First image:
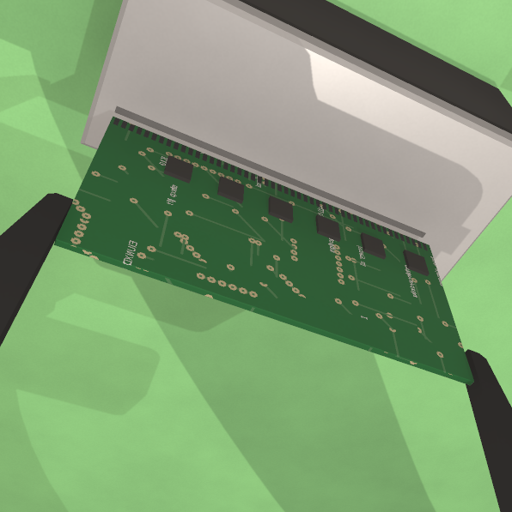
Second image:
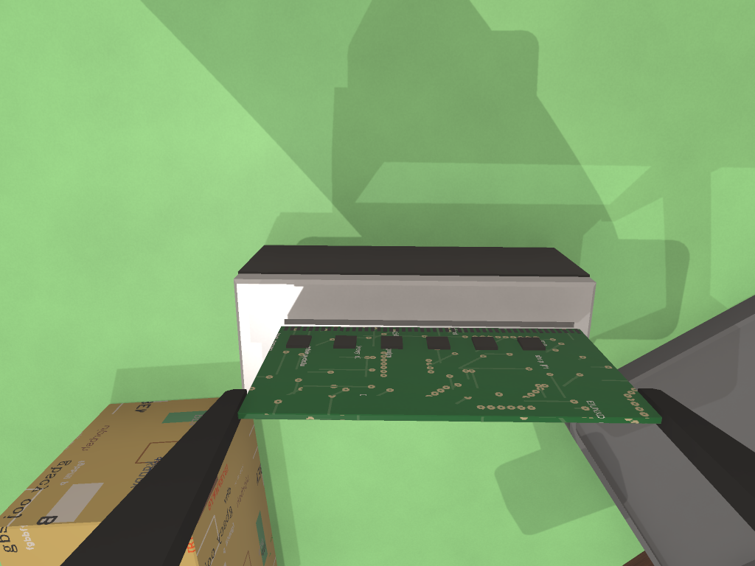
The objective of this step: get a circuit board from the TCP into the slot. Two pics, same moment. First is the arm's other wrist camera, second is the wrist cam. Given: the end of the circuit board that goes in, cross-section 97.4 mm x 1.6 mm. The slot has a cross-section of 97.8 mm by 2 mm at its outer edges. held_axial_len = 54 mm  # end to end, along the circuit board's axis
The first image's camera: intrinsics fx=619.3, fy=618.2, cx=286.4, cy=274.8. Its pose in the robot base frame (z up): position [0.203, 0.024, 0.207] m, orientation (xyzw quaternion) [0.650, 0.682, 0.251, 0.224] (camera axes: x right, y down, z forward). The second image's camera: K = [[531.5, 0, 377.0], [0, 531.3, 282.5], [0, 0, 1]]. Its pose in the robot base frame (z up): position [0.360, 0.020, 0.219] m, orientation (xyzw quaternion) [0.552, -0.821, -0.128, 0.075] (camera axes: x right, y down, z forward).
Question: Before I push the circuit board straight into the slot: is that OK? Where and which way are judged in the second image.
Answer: Yes. It's lined up and straight, so guide it straight in.
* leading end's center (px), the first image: (282, 187)
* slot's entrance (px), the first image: (282, 177)
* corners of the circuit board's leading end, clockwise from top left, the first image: (122, 119), (422, 241), (419, 245), (120, 124)
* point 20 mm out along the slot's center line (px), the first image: (283, 216)
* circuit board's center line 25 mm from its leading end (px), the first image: (283, 239)
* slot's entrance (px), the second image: (428, 323)
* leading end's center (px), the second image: (429, 329)
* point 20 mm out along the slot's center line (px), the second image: (433, 347)
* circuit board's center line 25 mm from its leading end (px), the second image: (436, 362)
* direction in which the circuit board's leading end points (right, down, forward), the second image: [0.01, -0.29, 0.96]
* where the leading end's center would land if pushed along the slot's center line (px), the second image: (428, 323)
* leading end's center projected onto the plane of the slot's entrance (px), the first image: (282, 177)
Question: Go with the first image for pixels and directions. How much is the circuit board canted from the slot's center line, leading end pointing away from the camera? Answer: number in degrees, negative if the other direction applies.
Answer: 0
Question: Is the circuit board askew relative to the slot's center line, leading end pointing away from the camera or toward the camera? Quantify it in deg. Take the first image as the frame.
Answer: 0 deg
